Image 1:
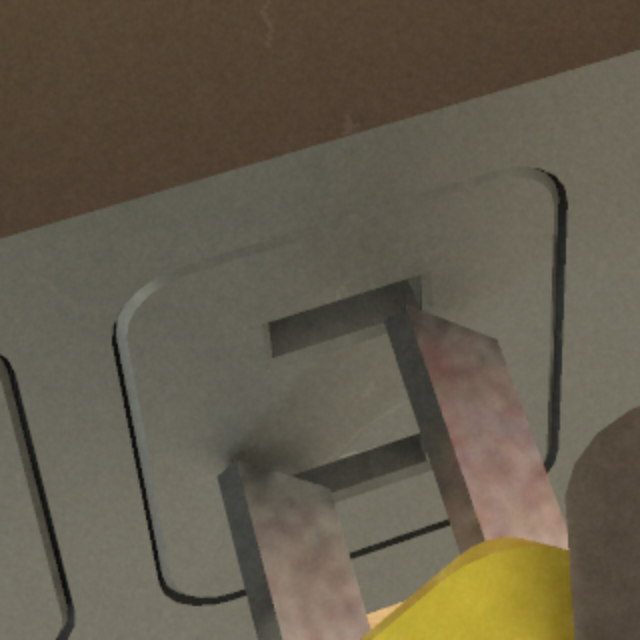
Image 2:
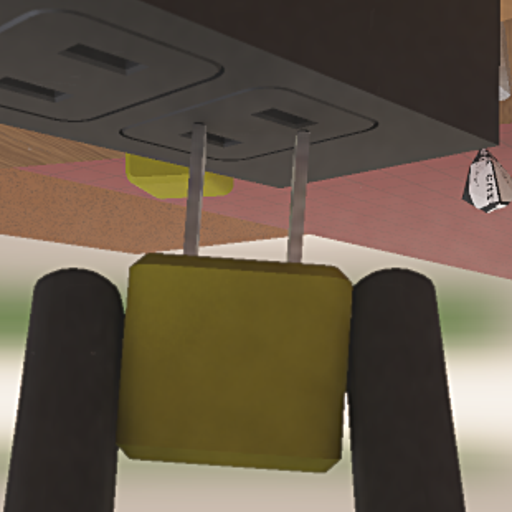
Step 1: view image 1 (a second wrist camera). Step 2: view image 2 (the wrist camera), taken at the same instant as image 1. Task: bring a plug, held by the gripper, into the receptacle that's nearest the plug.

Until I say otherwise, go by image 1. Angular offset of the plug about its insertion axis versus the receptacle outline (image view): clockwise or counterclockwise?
clockwise
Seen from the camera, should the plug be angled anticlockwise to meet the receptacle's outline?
Yes
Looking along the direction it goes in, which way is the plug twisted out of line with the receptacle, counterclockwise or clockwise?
It's twisted 44° clockwise out of line.
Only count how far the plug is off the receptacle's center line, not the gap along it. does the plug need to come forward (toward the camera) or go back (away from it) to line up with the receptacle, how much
back, 1 mm
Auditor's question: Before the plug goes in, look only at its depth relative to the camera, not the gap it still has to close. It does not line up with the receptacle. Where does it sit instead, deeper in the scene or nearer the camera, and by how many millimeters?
Nearer the camera, 1 mm
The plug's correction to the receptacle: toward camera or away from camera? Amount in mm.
Away from camera, 1 mm.
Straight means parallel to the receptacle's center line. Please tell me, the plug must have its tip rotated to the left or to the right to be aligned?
To the left.
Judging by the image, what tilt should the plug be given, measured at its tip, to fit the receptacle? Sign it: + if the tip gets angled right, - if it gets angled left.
-6°
